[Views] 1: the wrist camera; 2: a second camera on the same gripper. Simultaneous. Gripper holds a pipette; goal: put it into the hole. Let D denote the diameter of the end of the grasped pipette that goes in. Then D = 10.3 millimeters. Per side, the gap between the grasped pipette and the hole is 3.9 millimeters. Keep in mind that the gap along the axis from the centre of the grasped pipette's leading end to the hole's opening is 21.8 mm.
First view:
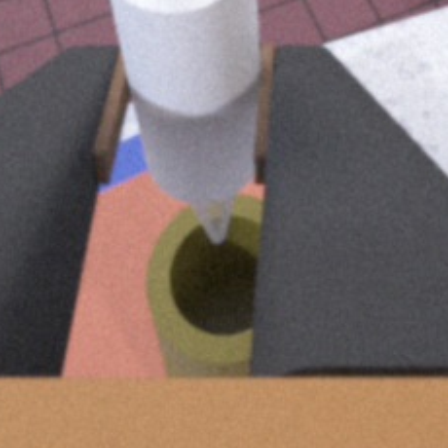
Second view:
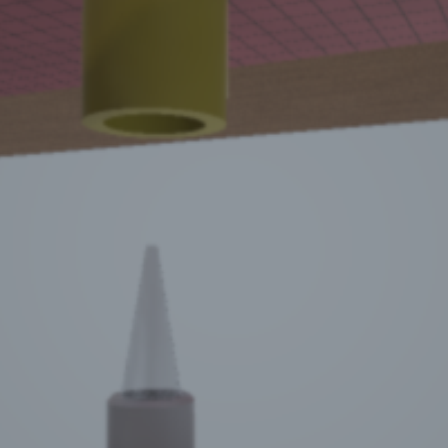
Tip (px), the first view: (217, 235)
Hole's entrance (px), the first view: (226, 273)
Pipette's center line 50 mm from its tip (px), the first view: (191, 41)
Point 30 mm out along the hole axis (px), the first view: (215, 185)
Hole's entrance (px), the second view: (154, 124)
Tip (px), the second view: (151, 245)
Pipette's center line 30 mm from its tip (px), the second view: (151, 420)
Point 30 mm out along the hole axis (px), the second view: (154, 292)
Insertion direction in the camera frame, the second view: [0.00, -1.00, 0.04]
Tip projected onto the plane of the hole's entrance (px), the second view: (152, 120)
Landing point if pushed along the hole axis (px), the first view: (225, 296)
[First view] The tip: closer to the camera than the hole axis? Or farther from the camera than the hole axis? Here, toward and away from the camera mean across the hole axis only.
Closer
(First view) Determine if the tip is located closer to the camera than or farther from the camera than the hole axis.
Closer
